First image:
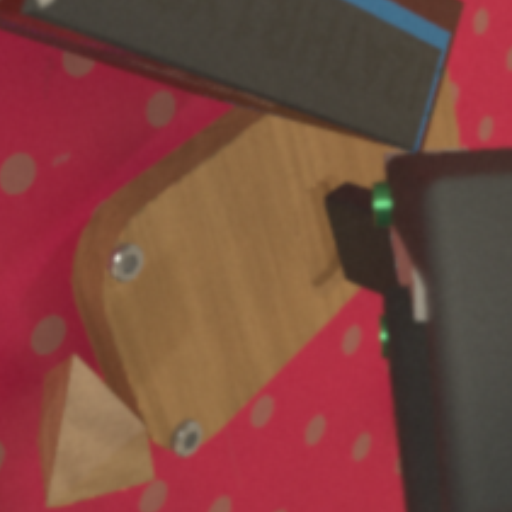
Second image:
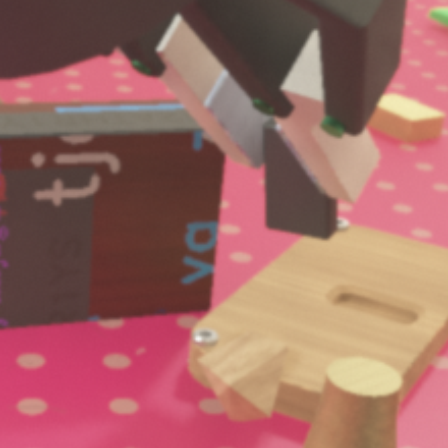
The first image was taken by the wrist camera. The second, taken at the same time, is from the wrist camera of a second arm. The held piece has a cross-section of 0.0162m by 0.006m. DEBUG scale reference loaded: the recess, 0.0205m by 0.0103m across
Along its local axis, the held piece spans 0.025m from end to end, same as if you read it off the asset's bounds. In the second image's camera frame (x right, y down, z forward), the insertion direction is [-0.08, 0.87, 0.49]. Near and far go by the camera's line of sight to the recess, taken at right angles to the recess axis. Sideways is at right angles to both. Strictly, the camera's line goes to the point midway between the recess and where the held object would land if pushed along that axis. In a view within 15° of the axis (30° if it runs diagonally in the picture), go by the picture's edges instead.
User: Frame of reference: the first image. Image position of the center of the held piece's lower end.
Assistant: (346, 231)

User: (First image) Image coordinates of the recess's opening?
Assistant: (326, 236)

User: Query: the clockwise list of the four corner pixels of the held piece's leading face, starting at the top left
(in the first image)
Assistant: (320, 197), (347, 178), (370, 263), (344, 283)

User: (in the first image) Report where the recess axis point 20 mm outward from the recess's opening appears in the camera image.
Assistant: (413, 267)

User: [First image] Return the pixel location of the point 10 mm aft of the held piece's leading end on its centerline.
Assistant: (390, 247)

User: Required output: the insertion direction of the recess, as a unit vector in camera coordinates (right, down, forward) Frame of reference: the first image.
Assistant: [-0.77, -0.13, 0.63]

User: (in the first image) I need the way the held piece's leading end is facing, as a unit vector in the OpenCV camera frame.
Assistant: [-0.67, -0.09, 0.74]

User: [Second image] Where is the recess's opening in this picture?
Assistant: (375, 304)

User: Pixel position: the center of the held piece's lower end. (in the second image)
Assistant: (301, 229)

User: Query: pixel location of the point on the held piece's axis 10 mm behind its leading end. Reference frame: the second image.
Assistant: (300, 189)

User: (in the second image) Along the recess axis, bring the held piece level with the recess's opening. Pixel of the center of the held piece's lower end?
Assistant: (291, 304)

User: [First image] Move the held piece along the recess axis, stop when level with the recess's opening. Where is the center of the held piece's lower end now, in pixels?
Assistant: (260, 201)

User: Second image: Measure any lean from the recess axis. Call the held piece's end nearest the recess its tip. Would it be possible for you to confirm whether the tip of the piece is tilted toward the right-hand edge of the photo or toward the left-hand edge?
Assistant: It is tilted toward the right-hand edge.

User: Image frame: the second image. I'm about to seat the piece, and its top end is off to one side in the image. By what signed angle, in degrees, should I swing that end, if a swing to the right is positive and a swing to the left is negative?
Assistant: 7°

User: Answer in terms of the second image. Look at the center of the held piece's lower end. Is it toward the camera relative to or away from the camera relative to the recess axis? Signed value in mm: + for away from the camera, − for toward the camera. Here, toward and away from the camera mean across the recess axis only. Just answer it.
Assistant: -7.1

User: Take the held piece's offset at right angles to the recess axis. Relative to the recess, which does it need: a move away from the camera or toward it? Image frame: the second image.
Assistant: away

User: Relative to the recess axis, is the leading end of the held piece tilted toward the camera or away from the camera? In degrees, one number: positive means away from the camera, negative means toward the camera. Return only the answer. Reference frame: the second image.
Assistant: 5

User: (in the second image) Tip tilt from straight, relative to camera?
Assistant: 5° away from the camera.

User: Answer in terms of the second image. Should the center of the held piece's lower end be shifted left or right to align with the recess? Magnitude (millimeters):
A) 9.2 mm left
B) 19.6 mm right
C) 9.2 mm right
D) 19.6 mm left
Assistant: B

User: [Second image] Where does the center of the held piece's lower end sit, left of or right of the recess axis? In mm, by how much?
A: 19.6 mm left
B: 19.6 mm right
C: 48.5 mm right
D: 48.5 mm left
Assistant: A

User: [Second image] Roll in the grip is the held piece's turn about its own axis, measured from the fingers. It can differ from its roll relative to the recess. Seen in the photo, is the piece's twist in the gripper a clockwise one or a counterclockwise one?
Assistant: It's a counterclockwise twist.

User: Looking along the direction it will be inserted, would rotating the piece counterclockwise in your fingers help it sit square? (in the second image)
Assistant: No

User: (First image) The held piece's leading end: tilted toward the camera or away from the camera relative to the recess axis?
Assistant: away

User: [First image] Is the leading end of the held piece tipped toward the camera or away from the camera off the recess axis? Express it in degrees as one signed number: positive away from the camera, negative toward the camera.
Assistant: 9
